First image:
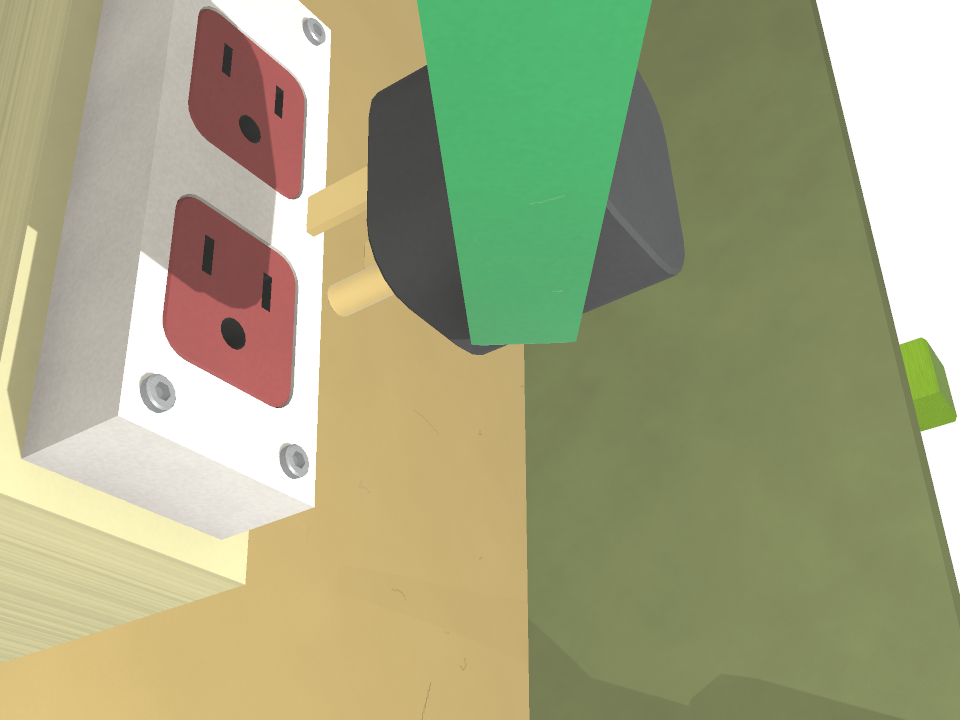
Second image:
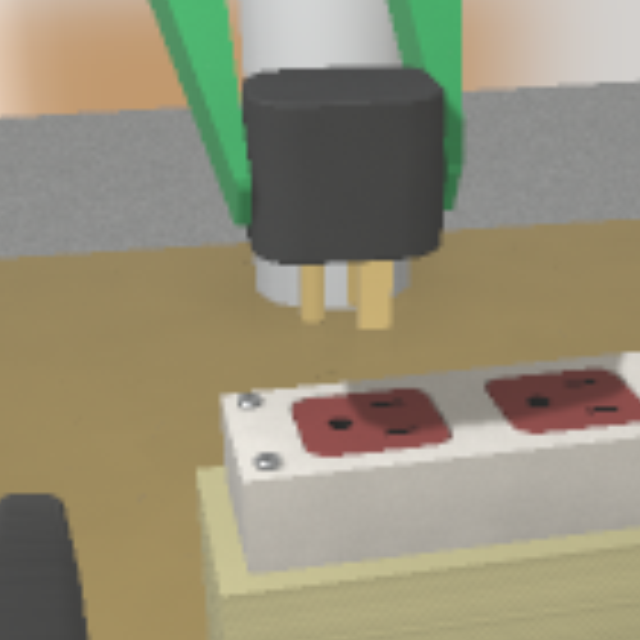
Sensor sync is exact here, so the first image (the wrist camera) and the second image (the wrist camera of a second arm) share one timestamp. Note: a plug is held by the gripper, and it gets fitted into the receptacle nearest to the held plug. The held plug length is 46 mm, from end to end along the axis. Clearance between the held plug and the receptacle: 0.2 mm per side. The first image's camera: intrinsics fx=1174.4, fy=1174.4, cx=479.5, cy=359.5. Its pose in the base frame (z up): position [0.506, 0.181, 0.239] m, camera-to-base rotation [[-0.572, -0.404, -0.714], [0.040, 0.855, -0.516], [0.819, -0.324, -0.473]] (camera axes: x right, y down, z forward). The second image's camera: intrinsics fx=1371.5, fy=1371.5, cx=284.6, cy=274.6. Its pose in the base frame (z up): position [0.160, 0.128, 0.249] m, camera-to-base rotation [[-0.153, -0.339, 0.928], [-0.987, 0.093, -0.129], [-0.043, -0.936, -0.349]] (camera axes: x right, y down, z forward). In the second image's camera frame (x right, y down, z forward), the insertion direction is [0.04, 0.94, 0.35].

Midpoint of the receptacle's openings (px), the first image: (236, 301)
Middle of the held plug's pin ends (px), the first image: (337, 268)
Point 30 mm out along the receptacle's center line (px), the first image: (388, 227)
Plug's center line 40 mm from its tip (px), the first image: (580, 150)
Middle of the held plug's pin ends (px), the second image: (342, 317)
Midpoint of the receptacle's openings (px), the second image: (369, 420)
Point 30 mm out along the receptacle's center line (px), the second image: (365, 279)
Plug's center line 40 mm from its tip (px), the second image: (342, 117)
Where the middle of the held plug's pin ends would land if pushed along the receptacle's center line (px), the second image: (345, 419)
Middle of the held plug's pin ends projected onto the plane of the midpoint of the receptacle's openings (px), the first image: (226, 321)

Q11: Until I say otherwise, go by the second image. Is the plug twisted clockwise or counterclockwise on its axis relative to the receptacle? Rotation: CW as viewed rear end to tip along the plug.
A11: Clockwise

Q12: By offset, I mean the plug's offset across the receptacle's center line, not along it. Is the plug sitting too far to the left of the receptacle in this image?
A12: Yes

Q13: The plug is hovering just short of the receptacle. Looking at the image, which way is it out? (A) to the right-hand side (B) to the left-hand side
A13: B

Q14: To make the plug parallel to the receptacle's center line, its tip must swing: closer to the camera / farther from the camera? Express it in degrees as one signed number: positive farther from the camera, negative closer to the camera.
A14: 0

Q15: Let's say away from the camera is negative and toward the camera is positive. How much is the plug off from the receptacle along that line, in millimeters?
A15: -0.7 mm

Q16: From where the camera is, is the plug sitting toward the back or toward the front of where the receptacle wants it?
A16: back

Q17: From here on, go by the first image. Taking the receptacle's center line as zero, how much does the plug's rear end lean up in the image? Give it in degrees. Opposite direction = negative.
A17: 0
